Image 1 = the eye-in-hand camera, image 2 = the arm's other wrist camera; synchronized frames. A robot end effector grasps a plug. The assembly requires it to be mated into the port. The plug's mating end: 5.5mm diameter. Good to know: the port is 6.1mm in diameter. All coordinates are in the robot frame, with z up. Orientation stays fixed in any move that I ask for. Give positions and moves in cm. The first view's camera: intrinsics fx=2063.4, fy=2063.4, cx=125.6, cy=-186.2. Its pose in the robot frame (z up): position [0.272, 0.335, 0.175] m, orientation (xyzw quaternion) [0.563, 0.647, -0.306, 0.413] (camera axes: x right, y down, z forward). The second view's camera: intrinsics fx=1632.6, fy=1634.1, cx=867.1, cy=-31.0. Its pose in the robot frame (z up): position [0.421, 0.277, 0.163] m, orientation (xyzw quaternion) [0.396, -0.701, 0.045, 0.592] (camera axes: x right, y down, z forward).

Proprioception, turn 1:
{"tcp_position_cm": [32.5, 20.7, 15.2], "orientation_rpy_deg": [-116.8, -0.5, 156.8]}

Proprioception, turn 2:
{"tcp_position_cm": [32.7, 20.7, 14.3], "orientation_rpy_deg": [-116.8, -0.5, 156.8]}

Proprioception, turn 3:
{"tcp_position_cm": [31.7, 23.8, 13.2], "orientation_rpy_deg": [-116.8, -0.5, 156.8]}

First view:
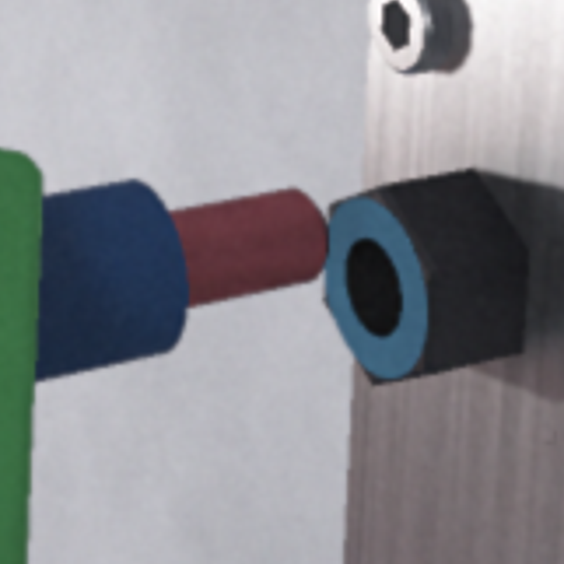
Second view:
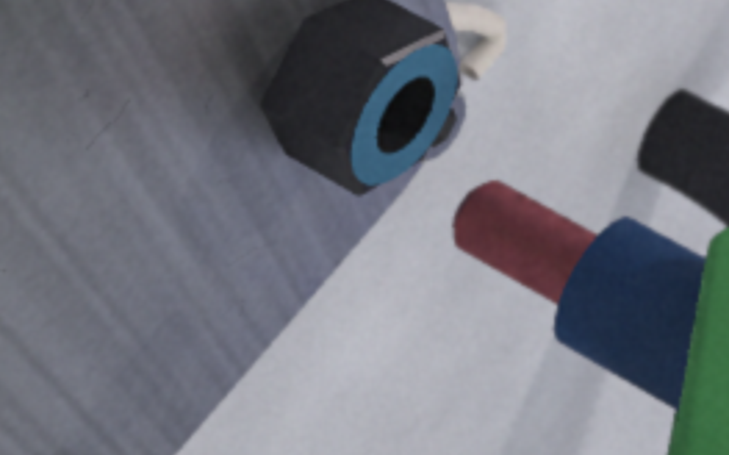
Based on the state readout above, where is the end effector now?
[31.7, 23.8, 13.2]
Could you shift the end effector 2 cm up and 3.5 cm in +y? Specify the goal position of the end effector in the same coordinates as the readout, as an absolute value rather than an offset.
[31.7, 27.3, 15.2]
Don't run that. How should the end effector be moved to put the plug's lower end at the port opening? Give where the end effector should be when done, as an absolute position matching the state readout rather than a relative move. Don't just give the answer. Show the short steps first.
Now at [31.7, 23.8, 13.2]
Move by [0.5, -0.2, -0.6]
x: 31.7 + 0.5 = 32.2
y: 23.8 - 0.2 = 23.6
z: 13.2 - 0.6 = 12.6
Answer: [32.2, 23.6, 12.6]
